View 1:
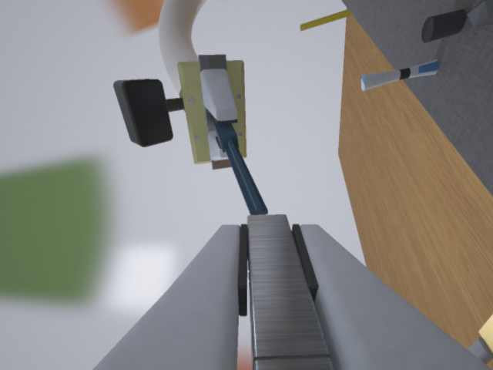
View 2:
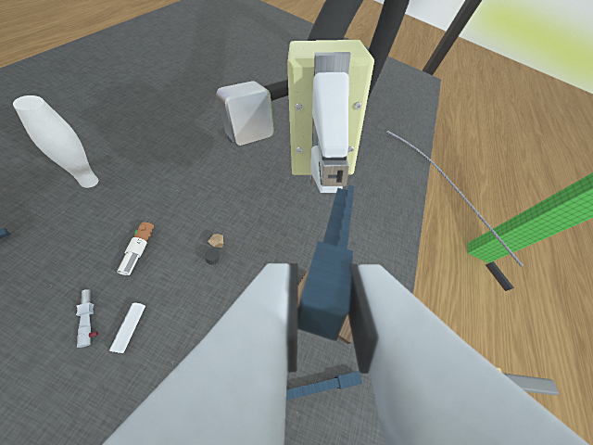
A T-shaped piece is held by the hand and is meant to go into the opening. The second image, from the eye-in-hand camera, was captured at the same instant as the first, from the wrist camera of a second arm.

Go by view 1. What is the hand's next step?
Tilt the T-shaped piece's back end 13 deg to the right and 15 deg further from the camera, pivoting on its leading end. Turn it 9 deg anticlockwise, as seen from its back end. Shift the T-shaped piece 0.0017 m to the right and 0.0032 m nearer to the camera. Then guide it straight in.
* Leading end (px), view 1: (259, 211)
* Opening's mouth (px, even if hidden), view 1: (266, 229)
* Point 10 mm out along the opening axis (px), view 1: (263, 213)
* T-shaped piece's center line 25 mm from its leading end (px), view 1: (244, 176)
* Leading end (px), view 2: (344, 191)
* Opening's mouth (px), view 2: (335, 176)
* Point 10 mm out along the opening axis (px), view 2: (337, 186)
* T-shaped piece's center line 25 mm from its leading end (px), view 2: (340, 212)
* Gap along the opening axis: 0.0158 m
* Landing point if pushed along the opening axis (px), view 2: (341, 174)
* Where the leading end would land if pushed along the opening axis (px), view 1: (262, 235)
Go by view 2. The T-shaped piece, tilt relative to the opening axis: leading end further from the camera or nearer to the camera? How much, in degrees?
Further, 18 deg
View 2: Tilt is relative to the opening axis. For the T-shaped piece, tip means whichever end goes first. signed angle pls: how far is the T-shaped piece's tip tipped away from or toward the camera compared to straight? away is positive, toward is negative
+18°
